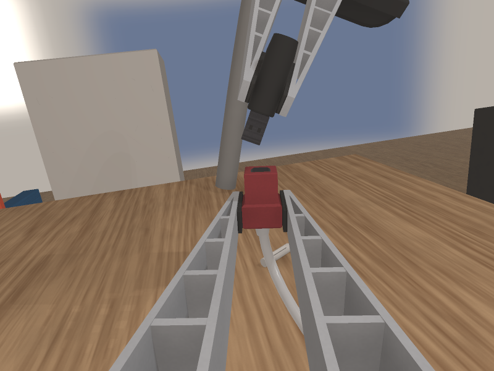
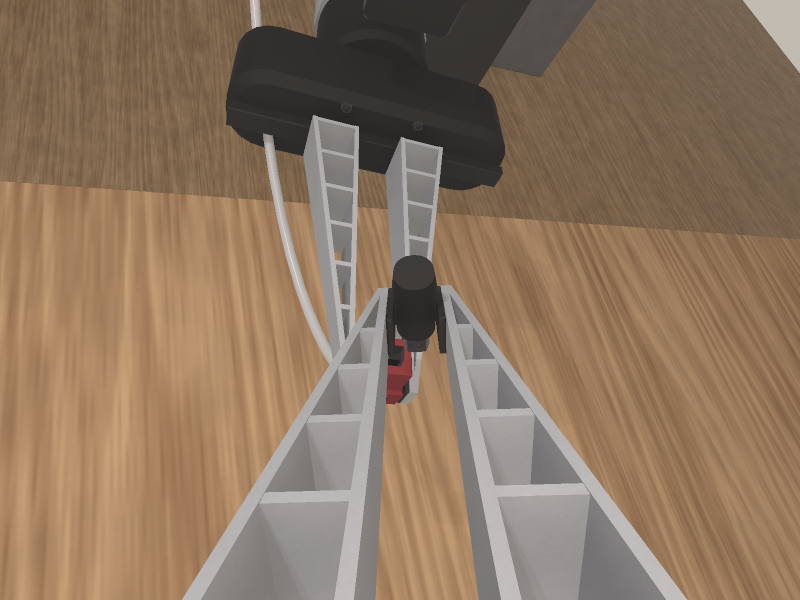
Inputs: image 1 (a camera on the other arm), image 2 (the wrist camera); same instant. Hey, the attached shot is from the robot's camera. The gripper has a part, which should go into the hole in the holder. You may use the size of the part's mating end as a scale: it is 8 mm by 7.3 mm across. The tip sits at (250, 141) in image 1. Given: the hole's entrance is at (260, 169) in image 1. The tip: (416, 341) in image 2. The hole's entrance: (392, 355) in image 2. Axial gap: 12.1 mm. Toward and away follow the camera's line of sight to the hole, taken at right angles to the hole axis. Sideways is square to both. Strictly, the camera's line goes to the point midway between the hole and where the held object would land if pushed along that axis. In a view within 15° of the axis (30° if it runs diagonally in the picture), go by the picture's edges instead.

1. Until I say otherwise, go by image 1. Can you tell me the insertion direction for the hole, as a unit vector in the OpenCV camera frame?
[0.05, 0.95, 0.31]
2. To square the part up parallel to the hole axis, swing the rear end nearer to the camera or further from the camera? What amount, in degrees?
3° nearer
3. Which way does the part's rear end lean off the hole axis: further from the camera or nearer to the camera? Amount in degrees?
3° further
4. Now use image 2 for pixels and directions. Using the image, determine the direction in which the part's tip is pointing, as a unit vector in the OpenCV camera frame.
[0.05, 0.47, 0.88]
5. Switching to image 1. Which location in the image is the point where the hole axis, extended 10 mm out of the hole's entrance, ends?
(259, 146)
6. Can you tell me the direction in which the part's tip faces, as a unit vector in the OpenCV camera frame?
[-0.33, 0.91, 0.26]
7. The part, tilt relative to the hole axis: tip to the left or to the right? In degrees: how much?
22° left
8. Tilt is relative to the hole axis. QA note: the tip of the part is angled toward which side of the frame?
Left
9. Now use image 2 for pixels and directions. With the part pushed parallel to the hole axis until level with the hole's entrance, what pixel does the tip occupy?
(403, 357)
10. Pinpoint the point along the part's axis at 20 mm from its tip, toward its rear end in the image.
(415, 312)
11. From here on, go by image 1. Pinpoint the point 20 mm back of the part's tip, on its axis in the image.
(266, 93)
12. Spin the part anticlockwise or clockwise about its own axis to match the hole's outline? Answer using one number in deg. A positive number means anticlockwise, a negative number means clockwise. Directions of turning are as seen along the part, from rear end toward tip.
0
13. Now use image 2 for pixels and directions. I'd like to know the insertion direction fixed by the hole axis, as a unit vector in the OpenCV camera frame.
[-0.32, 0.49, 0.81]
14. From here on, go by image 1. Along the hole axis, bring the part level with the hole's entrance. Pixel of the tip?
(251, 169)
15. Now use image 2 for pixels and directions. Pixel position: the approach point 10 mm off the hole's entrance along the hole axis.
(402, 342)
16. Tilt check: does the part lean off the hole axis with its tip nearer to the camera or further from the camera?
further
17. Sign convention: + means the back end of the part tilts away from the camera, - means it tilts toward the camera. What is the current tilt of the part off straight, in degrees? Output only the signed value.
-15
